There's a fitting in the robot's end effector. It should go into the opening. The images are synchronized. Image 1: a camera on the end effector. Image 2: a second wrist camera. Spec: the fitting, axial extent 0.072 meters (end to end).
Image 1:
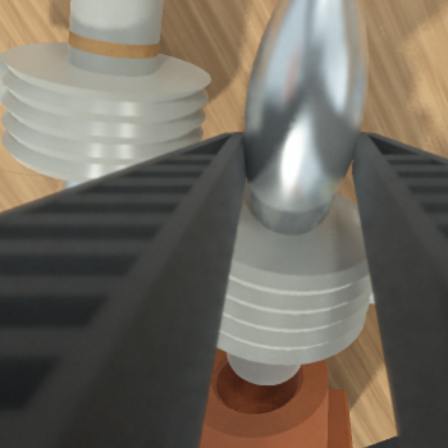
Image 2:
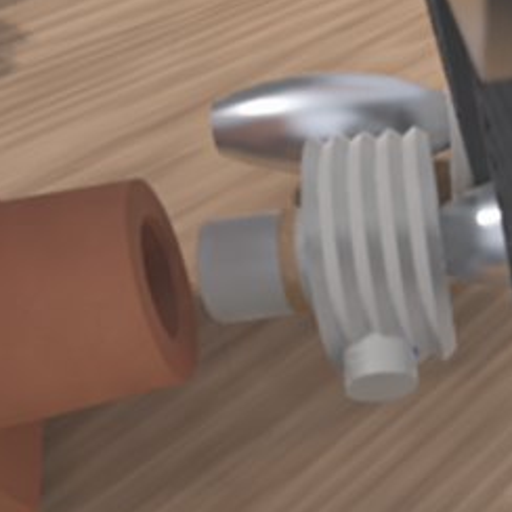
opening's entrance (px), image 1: (257, 376)
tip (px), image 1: (264, 356)
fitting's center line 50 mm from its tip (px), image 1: (302, 122)
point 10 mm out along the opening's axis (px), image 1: (256, 336)
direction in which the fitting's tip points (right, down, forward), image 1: [-0.15, 0.92, 0.37]
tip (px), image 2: (214, 271)
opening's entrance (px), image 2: (165, 279)
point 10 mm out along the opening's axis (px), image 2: (242, 263)
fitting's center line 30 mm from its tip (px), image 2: (430, 243)
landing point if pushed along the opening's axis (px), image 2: (161, 282)
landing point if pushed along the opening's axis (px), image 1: (264, 383)
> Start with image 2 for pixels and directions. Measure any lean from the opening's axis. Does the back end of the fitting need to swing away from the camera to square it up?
Yes
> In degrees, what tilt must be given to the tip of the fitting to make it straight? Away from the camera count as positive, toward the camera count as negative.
-7.6°
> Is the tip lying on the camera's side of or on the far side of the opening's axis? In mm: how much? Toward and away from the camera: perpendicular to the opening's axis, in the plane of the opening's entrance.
camera's side, 2 mm
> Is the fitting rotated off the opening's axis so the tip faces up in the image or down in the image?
up
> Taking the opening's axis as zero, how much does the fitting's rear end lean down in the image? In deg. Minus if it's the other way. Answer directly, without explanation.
5.1
